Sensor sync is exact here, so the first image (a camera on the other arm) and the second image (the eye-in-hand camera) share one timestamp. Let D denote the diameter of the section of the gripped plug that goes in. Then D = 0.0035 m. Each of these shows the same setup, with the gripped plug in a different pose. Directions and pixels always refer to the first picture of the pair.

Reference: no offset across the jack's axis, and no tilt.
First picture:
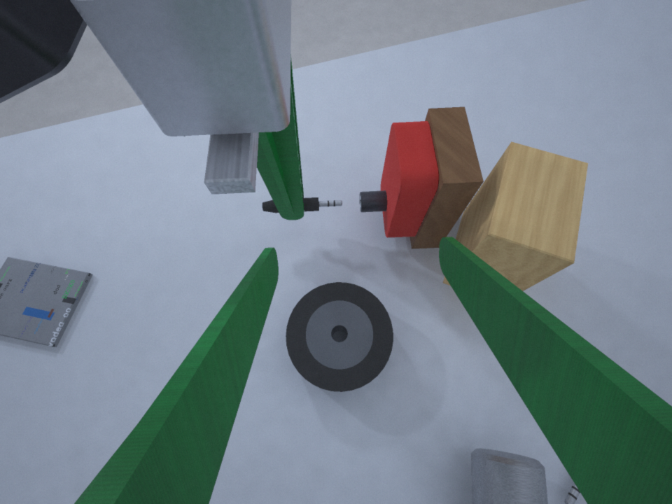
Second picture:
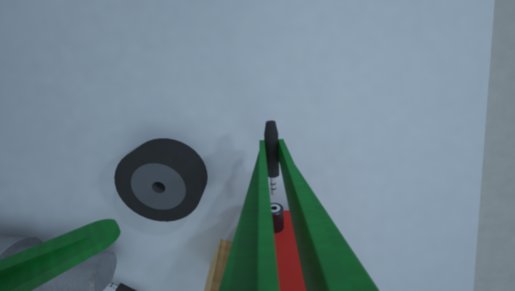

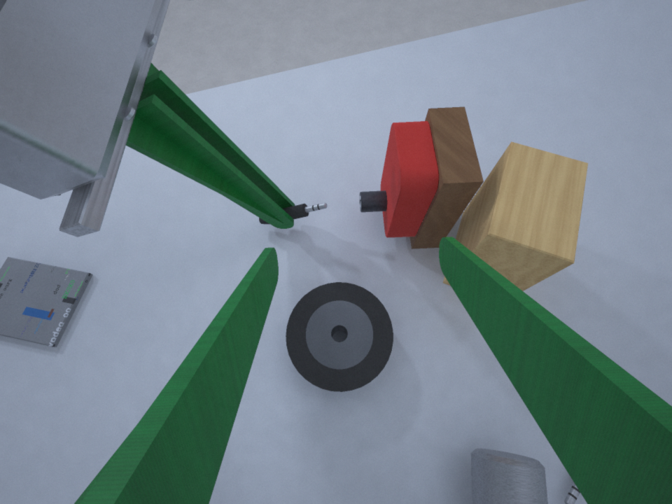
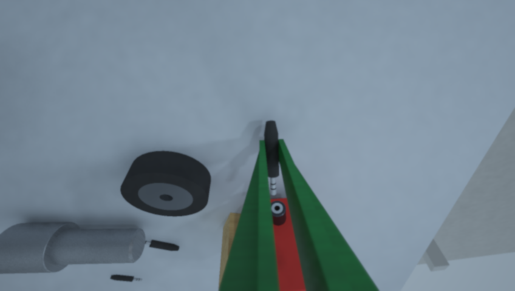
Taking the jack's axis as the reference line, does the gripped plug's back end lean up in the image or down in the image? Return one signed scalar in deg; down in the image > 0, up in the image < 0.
+9

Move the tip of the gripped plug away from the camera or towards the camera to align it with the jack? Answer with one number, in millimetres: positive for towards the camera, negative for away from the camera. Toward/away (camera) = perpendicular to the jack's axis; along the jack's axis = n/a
-1

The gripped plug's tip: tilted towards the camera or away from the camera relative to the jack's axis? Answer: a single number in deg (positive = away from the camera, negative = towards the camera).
-23

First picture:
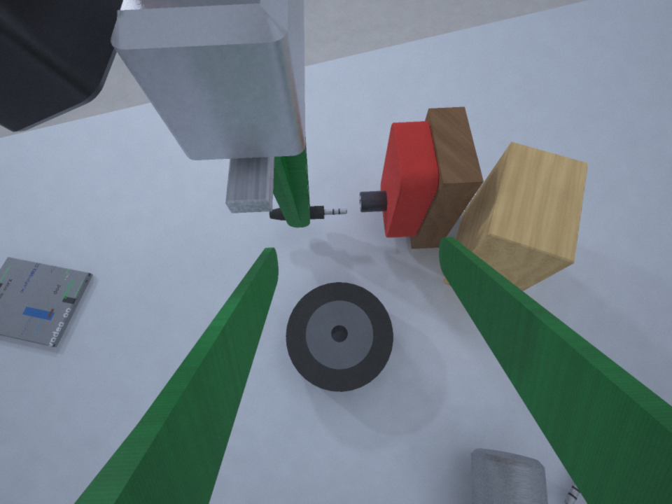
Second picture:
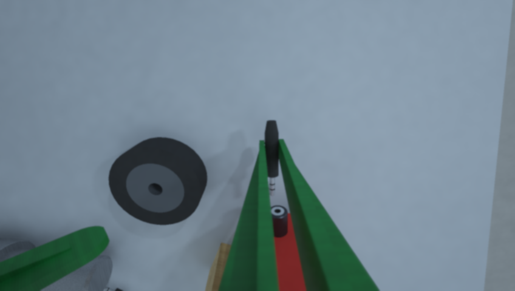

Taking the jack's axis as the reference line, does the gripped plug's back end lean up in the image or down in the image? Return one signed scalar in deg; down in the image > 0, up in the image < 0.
0

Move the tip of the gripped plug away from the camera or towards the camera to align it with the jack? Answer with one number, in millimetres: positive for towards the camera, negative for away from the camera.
+4

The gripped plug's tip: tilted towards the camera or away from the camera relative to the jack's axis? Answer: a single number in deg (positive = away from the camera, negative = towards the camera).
-3

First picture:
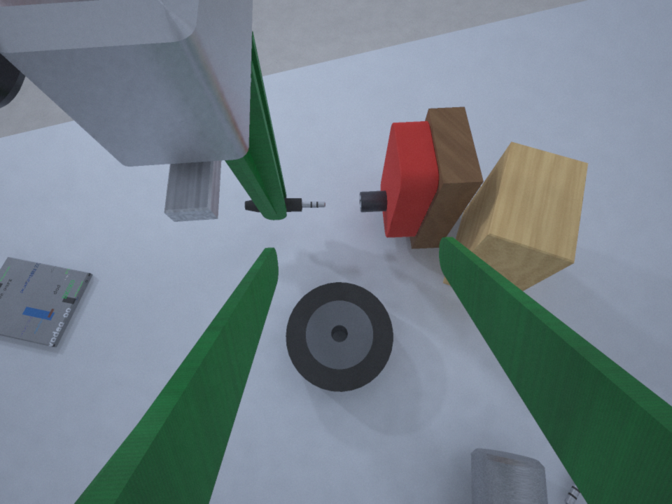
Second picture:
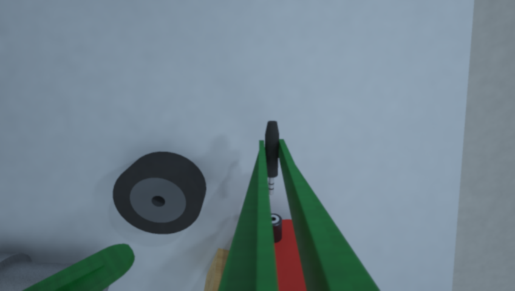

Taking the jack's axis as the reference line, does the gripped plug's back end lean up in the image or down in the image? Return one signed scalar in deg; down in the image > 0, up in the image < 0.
-2

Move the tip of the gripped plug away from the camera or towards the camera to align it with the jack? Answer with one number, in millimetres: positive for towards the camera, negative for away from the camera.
-1

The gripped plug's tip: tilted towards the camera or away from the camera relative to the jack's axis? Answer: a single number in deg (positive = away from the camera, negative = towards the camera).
0

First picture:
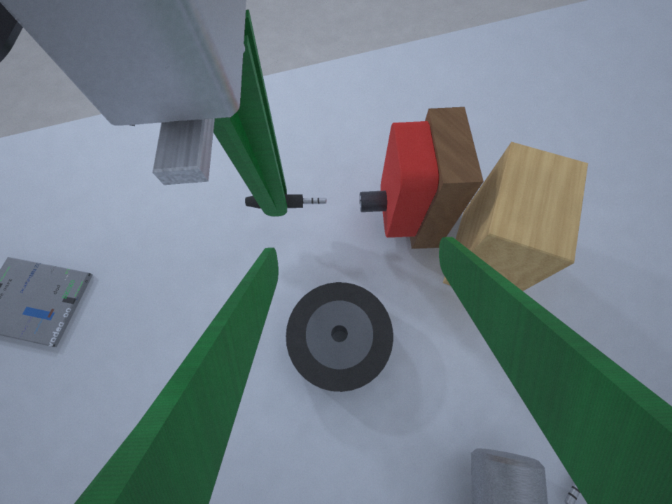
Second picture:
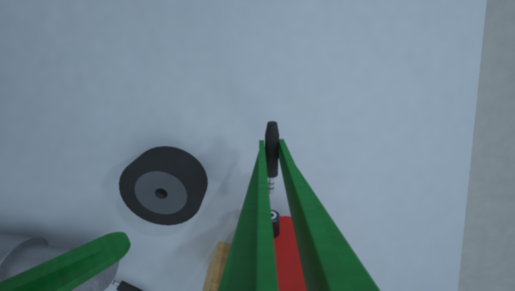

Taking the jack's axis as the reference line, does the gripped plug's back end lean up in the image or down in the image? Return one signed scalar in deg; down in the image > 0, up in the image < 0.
-2

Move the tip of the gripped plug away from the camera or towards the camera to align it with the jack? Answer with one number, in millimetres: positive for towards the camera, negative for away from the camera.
-2

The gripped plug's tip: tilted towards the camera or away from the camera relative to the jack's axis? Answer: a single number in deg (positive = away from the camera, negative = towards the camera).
+1
